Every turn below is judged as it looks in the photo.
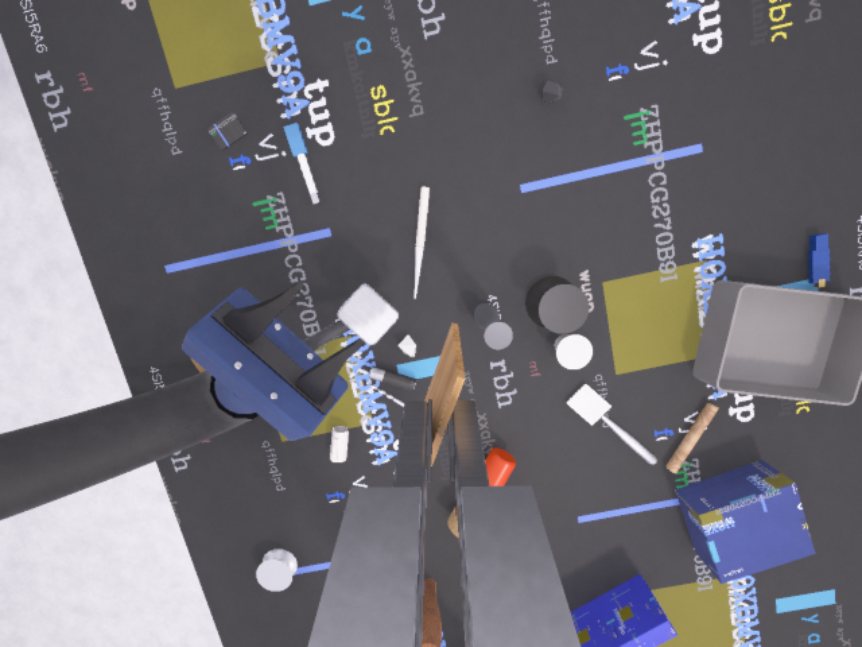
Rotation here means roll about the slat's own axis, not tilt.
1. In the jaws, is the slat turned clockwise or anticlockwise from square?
clockwise
